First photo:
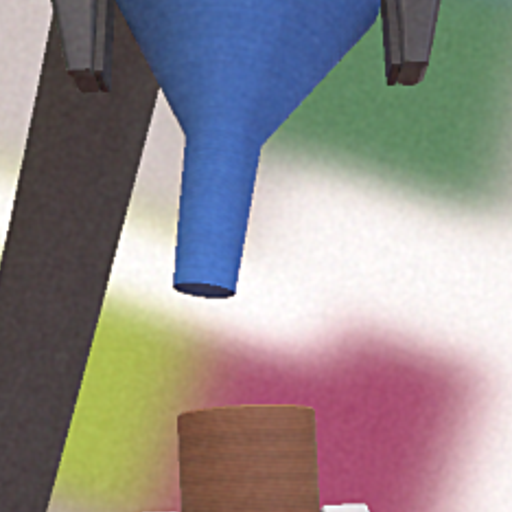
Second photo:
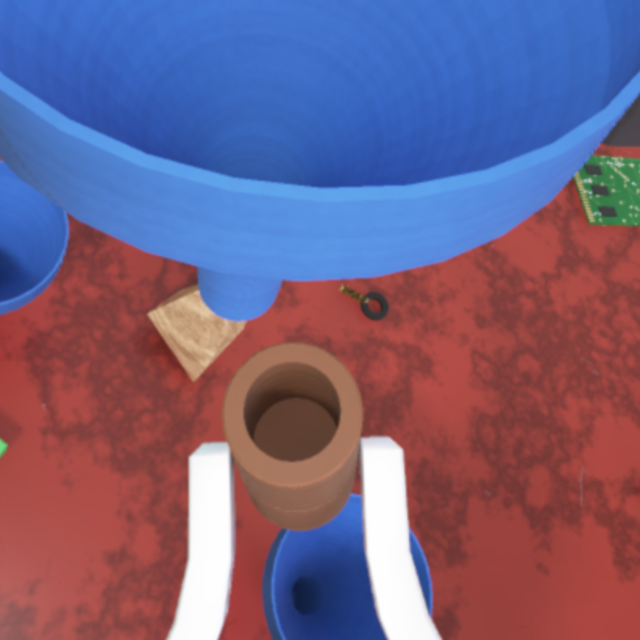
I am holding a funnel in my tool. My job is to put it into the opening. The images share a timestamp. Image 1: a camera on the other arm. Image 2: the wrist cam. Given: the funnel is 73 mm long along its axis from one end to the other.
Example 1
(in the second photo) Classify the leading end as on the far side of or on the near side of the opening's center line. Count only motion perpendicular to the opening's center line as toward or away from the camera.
Far side

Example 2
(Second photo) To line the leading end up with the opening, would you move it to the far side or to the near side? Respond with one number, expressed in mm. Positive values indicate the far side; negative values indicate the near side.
-12.9

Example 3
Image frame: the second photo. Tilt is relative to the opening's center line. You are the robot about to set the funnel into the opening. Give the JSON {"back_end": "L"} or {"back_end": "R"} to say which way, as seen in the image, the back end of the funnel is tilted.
{"back_end": "R"}

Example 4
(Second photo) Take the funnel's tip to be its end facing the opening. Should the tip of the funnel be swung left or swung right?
It should be swung right.

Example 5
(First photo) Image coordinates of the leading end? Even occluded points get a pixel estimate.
(204, 290)

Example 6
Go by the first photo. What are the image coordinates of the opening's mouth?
(246, 412)

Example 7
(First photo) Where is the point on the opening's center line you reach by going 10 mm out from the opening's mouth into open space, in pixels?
(243, 352)

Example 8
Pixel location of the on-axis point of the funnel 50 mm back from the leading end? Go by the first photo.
(236, 49)

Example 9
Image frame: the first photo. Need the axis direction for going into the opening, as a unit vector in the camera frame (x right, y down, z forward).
[0.04, 1.00, -0.05]

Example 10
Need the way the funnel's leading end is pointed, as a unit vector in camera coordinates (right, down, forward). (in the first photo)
[-0.11, 0.99, -0.06]

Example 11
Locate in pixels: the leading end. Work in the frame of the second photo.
(238, 282)

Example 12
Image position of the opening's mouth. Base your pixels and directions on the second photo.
(292, 410)

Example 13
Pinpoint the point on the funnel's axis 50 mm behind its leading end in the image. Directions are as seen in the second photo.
(273, 66)

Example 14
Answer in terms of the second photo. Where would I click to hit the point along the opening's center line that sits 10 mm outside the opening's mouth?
(289, 391)

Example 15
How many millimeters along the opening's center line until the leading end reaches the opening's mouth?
23.7 mm

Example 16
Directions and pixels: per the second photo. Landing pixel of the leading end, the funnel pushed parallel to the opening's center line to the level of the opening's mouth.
(251, 339)

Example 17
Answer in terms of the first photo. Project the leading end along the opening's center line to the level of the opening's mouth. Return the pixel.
(208, 420)
